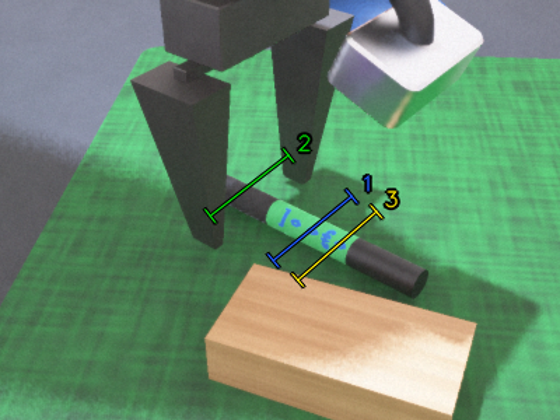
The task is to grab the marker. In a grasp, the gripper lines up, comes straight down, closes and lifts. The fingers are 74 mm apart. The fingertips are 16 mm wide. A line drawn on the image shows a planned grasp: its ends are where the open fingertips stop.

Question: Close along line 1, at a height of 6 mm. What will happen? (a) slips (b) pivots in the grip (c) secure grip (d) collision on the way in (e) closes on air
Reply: c
